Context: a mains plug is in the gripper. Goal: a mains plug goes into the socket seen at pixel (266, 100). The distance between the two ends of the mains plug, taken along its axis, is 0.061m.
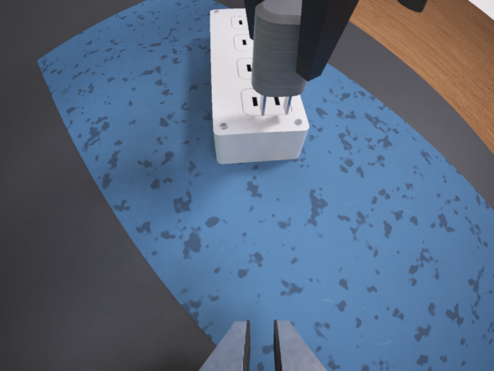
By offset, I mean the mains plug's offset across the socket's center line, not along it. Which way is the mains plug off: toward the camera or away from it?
Toward the camera, 12 mm.

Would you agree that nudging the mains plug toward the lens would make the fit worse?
Yes

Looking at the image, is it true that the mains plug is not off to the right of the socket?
No

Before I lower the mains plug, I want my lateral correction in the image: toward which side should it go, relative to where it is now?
The left.

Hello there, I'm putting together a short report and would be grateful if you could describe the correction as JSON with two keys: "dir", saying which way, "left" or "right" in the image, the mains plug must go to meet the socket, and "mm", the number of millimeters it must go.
{"dir": "left", "mm": 5}

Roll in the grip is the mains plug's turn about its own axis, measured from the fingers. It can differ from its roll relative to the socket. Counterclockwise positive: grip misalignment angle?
-31°

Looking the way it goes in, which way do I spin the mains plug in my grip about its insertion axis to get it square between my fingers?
Counterclockwise

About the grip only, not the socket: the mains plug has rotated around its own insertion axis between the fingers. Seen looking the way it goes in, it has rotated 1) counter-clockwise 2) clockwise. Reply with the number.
2
